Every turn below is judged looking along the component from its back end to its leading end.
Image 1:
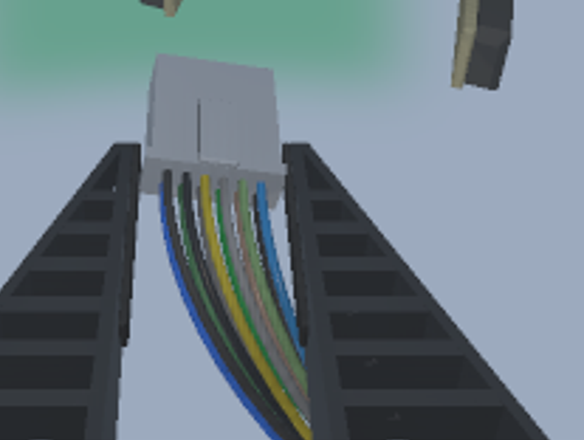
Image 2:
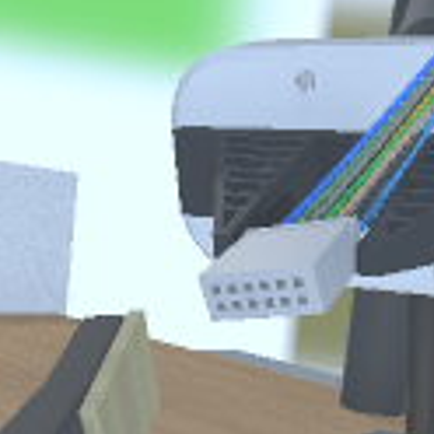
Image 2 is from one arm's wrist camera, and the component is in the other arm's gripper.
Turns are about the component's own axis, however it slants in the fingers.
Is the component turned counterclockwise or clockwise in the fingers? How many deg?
11.4 degrees clockwise
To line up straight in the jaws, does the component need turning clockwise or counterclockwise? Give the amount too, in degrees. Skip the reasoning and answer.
11.4 degrees counterclockwise
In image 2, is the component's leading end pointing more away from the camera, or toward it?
Toward
